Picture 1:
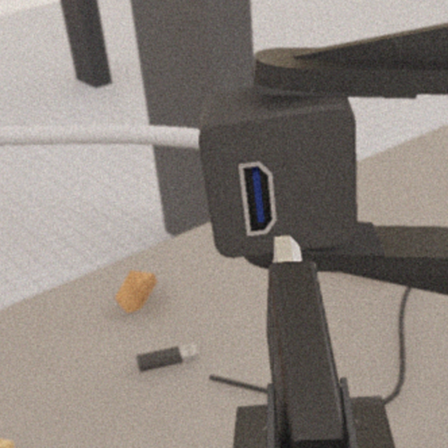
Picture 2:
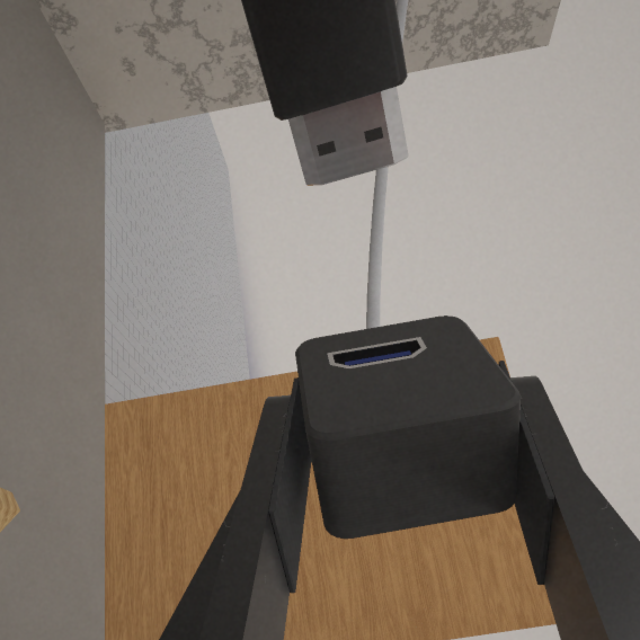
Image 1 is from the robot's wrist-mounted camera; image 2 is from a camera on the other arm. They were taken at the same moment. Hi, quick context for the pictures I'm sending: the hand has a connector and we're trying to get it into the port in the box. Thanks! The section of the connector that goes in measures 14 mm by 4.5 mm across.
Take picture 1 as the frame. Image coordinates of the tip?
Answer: [285, 268]
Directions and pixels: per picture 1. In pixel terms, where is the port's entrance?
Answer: [258, 199]
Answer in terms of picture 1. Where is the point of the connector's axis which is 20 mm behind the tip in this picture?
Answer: [296, 340]
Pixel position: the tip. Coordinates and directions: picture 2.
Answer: [356, 171]
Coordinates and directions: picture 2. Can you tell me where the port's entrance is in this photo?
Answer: [377, 354]
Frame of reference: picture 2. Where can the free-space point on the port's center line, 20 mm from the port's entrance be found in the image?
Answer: [365, 235]
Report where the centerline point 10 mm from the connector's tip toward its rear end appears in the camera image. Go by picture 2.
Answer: [338, 90]
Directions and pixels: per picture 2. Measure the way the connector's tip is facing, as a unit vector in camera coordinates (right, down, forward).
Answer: [0.26, 0.79, 0.55]
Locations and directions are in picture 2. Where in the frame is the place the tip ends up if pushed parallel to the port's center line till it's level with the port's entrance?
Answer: [377, 366]
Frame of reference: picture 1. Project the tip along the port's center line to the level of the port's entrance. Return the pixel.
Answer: [278, 200]
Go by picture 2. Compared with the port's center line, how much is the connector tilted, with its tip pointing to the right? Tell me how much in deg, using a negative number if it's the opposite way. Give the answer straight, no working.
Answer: +7.0
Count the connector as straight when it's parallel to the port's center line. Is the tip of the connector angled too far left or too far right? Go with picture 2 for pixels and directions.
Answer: Too far right
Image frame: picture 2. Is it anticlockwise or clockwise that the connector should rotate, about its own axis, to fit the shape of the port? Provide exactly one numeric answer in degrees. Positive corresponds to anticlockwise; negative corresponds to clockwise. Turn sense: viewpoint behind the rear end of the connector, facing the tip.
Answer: +6.6
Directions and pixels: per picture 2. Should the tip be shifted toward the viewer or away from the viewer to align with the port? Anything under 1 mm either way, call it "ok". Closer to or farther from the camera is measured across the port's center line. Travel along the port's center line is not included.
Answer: away
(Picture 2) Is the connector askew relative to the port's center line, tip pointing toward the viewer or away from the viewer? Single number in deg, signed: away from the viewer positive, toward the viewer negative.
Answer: +2.7
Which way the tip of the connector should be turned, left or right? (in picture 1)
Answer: It should be turned to the right.
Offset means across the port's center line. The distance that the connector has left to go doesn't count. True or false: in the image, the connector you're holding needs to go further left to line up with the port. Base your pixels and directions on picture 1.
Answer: True
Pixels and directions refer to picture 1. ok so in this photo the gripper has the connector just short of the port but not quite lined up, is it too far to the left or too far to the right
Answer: too far to the right
